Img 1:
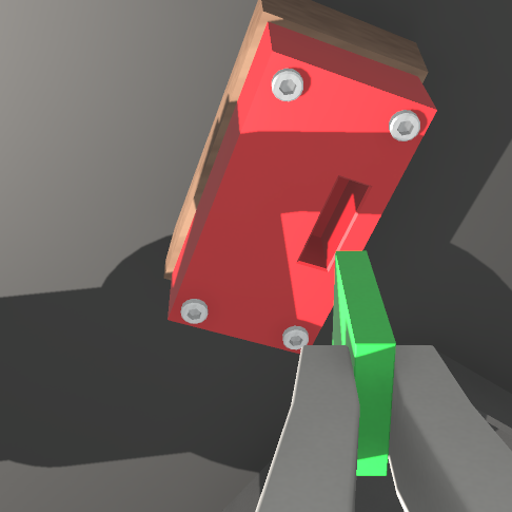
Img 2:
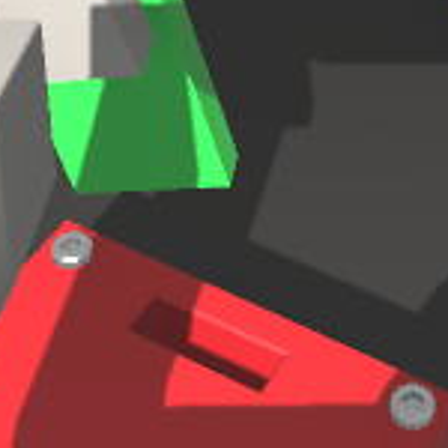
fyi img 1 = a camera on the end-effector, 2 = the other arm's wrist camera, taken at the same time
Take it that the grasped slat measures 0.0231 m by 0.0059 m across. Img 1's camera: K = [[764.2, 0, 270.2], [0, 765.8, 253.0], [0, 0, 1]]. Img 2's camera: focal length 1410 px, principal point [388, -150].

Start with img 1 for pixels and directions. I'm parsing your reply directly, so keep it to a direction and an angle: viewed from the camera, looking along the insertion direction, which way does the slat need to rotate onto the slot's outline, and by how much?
clockwise 21°

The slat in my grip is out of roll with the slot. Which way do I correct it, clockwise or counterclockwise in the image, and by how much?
Clockwise, by 21°.

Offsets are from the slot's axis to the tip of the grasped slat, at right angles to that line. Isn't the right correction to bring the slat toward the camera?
No

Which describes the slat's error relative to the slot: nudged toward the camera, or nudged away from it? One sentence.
It's nudged toward the camera.

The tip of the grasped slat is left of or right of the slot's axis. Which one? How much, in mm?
Left, 0.5 mm

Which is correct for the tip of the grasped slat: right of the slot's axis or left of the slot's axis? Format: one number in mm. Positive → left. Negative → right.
+0.5

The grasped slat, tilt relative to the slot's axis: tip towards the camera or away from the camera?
Away

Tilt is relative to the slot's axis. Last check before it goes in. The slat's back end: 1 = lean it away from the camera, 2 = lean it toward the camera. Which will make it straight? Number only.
1
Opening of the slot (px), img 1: [333, 225]
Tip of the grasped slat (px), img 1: [348, 305]
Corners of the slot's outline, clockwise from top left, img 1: [339, 177], [369, 187], [327, 270], [299, 261]
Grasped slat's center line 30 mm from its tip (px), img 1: [366, 388]
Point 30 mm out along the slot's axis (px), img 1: [350, 303]
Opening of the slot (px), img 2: [205, 340]
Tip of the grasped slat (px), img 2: [157, 175]
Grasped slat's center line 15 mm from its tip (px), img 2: [127, 101]
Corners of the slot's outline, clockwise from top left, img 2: [154, 293], [284, 353], [260, 390], [127, 327]
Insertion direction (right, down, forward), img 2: [-0.04, 0.84, 0.54]
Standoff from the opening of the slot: 37.7 mm
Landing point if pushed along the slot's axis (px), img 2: [169, 345]
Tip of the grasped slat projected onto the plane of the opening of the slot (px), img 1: [326, 206]

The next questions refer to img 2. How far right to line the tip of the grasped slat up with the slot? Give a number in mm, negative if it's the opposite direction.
+5.7
